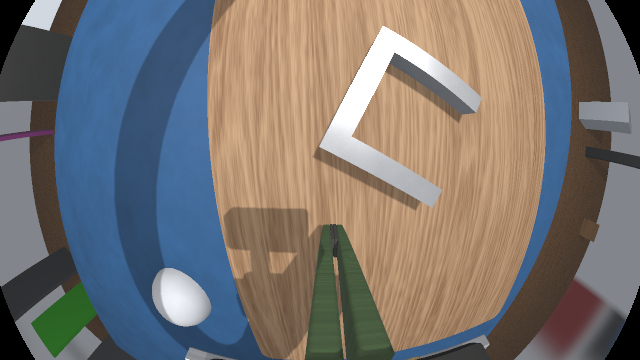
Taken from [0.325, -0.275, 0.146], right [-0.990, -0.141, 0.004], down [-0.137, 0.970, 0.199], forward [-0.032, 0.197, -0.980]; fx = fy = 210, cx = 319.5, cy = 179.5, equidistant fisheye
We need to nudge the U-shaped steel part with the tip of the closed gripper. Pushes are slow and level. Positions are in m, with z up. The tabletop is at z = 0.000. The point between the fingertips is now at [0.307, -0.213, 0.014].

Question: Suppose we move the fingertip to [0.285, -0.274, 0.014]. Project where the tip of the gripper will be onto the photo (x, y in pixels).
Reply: [379, 149]

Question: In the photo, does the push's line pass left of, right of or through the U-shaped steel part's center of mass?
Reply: Through it

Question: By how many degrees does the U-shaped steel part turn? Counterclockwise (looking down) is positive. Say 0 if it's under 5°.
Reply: 0

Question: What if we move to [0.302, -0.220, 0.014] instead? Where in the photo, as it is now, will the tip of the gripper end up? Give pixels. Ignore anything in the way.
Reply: [340, 224]

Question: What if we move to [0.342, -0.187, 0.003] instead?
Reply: [282, 249]

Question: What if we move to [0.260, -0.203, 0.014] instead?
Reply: [391, 249]
